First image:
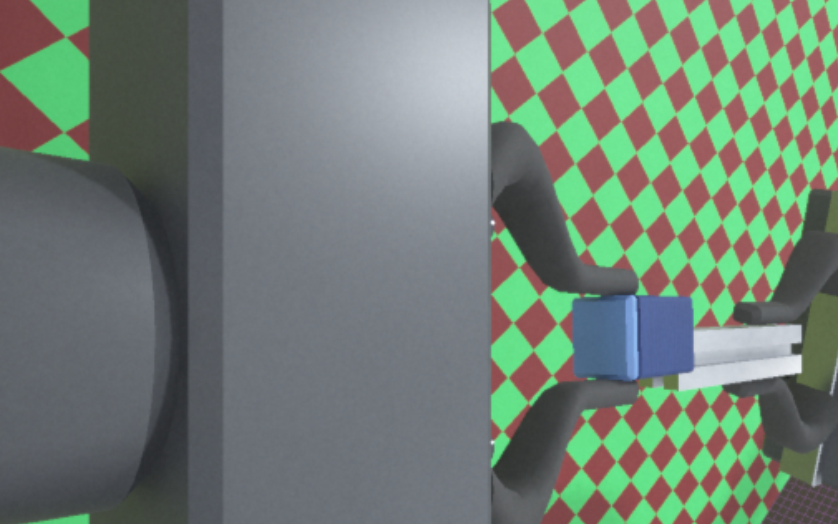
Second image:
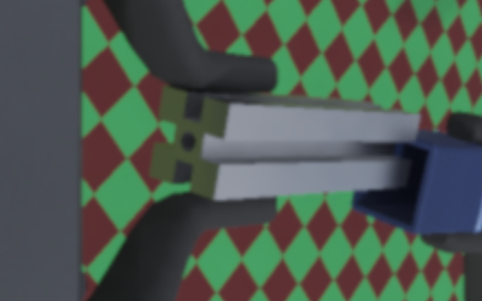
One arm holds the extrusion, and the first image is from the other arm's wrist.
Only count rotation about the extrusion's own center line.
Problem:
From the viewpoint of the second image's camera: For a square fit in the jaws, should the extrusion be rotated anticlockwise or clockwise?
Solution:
Anticlockwise
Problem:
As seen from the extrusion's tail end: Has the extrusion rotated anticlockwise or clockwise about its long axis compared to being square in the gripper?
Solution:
Clockwise
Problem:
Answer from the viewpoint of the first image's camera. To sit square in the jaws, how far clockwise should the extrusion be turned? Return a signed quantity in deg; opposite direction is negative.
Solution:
13
